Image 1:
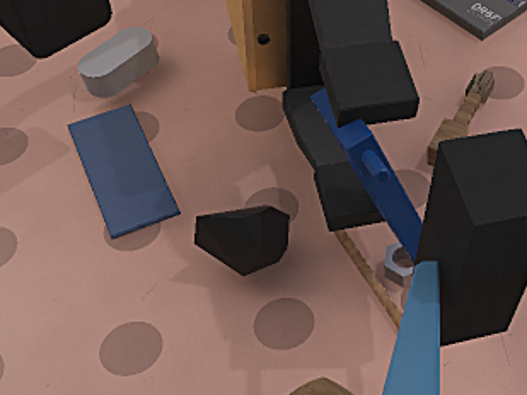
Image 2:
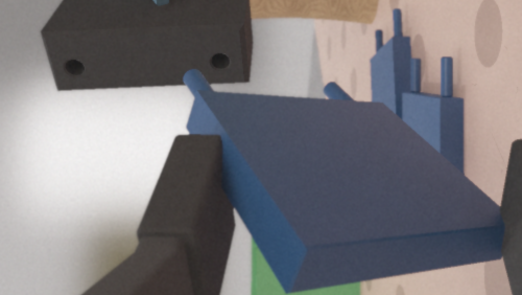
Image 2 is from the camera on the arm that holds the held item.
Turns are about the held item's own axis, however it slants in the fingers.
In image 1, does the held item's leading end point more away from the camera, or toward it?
Toward
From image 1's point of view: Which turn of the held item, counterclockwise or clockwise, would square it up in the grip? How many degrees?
Clockwise, 24 degrees
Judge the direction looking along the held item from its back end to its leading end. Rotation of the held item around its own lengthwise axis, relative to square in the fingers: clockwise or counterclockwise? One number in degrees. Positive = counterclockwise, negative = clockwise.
-24
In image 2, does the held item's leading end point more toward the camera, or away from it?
Away
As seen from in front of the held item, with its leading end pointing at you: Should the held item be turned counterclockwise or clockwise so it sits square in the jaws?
Clockwise
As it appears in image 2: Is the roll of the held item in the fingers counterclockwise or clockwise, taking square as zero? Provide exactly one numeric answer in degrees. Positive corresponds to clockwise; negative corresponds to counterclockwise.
24
